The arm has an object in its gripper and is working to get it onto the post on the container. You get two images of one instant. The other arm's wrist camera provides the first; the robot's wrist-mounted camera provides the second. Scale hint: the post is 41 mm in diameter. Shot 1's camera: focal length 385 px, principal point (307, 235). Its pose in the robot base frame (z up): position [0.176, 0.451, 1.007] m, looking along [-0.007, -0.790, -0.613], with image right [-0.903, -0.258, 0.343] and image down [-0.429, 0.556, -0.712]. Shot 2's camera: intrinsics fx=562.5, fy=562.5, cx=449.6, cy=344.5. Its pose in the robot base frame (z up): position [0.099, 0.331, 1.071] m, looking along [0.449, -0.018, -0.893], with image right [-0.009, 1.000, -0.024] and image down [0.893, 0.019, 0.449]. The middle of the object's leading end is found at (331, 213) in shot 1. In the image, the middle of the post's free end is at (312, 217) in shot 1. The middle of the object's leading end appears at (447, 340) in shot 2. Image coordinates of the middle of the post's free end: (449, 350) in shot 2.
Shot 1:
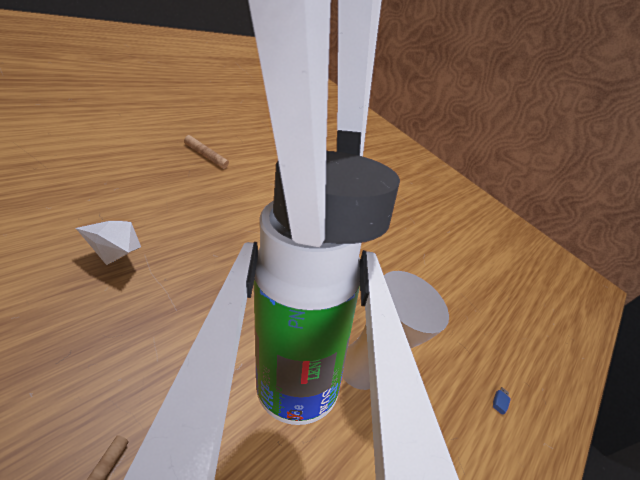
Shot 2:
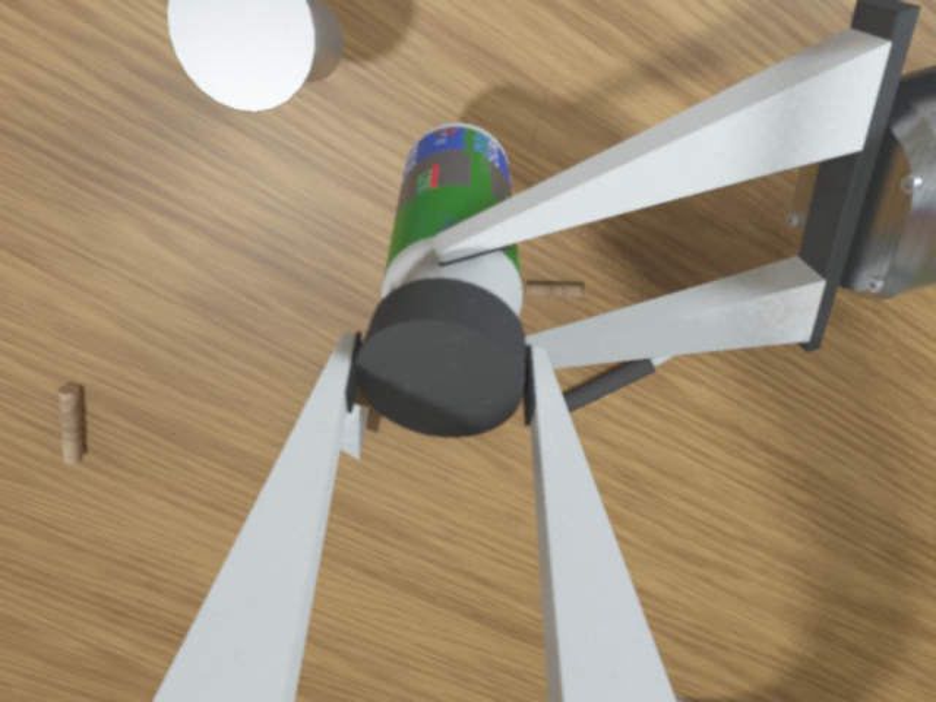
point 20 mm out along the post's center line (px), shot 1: (316, 171)
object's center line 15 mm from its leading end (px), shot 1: (336, 177)
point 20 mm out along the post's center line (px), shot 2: (447, 401)
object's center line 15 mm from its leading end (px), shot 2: (439, 377)
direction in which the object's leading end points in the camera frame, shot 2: [0.14, -0.68, 0.72]
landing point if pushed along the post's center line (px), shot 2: (447, 333)
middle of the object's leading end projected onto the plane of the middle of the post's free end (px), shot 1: (330, 220)

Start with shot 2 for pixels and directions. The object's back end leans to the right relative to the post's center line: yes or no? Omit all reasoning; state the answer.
no

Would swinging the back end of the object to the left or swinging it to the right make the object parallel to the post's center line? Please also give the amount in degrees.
right, 6°

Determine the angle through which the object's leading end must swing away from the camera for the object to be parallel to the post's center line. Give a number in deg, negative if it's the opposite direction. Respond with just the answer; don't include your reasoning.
0

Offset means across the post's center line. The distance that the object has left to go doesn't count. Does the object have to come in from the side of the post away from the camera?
No

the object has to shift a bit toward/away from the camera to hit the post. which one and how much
away, 7 mm
